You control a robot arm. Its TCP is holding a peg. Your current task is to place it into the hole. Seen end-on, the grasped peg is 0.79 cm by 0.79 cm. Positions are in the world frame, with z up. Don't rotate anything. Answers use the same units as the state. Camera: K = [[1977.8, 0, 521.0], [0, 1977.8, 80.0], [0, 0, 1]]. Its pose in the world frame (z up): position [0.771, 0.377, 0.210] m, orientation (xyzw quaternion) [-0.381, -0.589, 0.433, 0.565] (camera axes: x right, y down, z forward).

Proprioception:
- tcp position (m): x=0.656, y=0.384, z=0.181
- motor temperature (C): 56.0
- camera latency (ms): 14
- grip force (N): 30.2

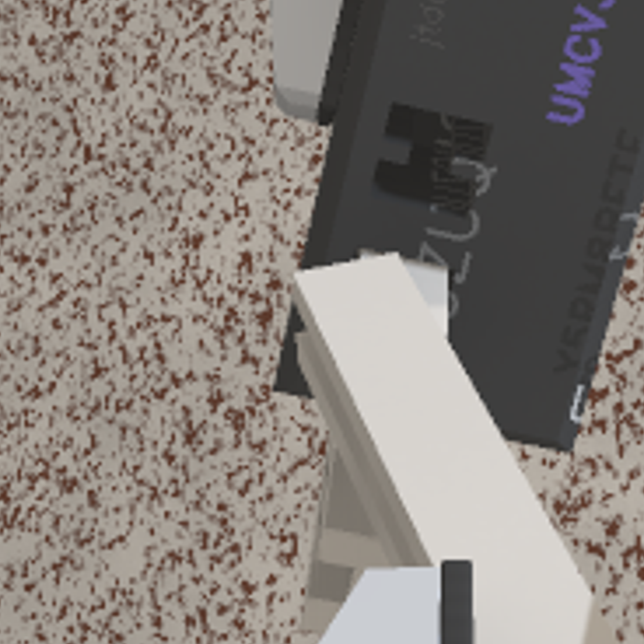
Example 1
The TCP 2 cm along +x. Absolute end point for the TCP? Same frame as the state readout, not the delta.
x=0.676, y=0.384, z=0.181
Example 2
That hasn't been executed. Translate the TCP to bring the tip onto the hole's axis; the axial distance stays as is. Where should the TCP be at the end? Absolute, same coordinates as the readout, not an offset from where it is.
x=0.656, y=0.389, z=0.184
